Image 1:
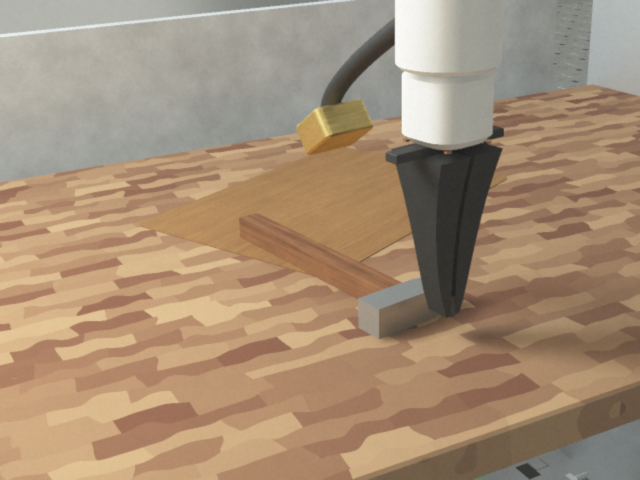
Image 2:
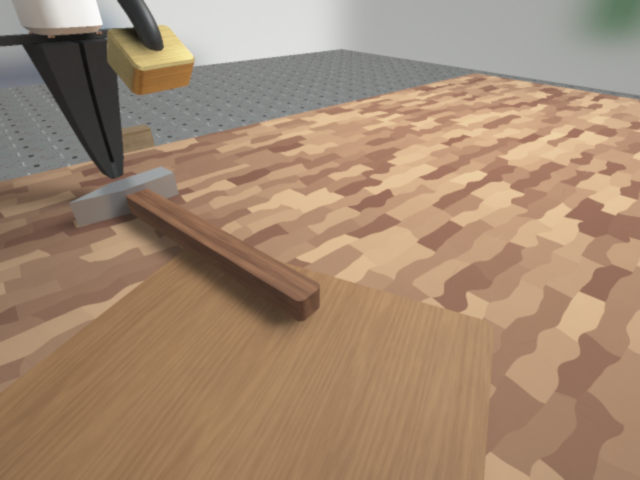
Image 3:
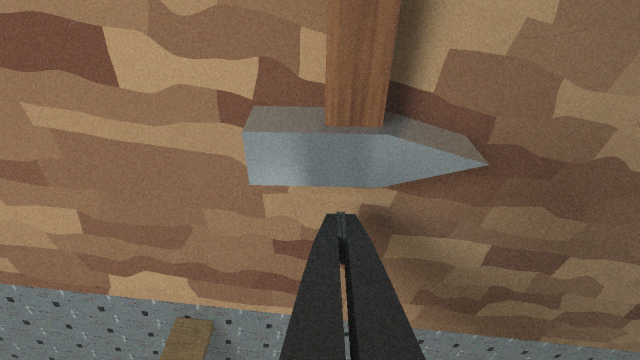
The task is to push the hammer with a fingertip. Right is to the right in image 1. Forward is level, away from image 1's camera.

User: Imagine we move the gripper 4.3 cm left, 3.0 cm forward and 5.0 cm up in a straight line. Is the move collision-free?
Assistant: Yes.
